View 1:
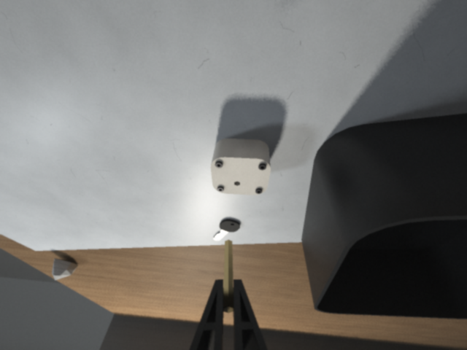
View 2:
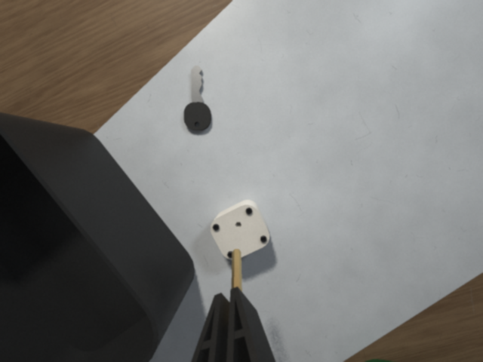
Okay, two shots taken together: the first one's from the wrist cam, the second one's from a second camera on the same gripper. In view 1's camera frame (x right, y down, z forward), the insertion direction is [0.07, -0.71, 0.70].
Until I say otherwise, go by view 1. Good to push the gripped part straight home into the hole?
Not yet. Swing the gripped part's back end 3.9 degrees left and 20.1 degrees away from the camera, pivoting on its tip. Shift the gripped part 2 mm right and 1 mm away from the camera. Then slide it straight in.
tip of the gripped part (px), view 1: (228, 242)
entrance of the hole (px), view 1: (237, 183)
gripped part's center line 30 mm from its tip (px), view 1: (228, 301)
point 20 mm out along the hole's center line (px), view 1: (235, 208)
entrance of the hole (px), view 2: (238, 224)
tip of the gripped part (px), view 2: (236, 251)
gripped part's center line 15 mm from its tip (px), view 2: (236, 277)
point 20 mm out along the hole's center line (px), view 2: (235, 234)
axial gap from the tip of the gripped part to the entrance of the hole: 43 mm
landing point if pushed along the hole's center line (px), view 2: (241, 225)
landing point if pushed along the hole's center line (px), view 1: (234, 181)
